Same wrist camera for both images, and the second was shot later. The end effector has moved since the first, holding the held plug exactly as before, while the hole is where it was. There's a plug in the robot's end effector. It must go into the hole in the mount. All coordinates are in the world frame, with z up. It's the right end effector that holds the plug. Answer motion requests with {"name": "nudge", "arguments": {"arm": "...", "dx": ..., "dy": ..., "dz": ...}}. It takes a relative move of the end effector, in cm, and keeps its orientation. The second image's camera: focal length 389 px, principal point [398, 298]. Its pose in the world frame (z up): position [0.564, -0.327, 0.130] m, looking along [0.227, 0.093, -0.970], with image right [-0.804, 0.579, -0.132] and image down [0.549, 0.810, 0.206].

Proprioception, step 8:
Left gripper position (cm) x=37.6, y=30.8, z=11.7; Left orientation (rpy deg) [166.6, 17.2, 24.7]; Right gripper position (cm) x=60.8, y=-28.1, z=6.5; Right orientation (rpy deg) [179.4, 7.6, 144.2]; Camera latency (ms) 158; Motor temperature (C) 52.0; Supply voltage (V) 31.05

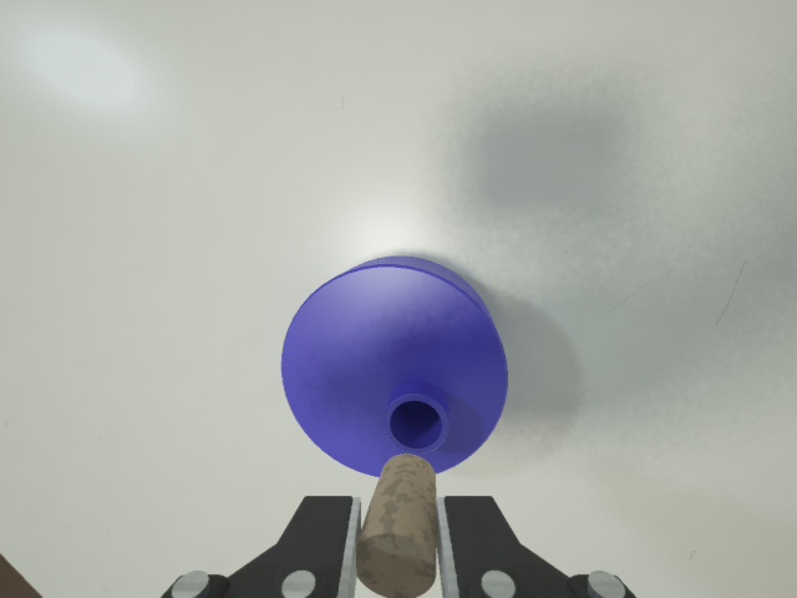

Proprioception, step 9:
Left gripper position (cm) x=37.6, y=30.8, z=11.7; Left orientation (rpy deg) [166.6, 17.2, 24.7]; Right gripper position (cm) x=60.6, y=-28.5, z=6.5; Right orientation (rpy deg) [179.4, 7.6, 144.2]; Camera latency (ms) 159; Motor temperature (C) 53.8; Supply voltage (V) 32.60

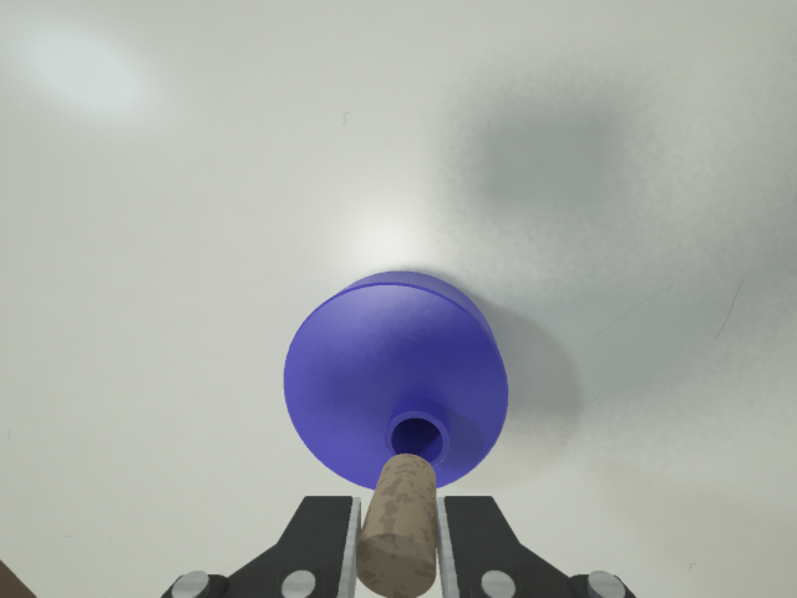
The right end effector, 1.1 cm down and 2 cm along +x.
{"name": "nudge", "arguments": {"arm": "right", "dx": 2.0, "dy": 0.0, "dz": -1.1}}

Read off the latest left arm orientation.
[166.6, 17.2, 24.7]
